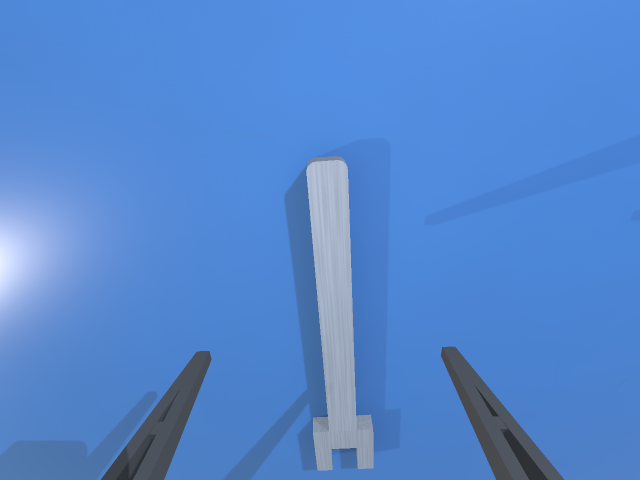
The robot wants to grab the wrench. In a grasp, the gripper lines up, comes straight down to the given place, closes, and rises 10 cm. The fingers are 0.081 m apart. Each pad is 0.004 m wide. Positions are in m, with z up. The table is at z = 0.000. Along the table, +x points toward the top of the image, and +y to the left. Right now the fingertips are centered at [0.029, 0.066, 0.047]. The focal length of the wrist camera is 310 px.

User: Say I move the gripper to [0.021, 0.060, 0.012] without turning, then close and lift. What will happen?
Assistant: The fingers miss it, and close on air.

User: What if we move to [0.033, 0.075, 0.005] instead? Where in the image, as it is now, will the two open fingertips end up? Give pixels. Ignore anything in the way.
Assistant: [218, 282] and [391, 278]

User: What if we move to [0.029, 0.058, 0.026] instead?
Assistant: [246, 317] and [442, 313]
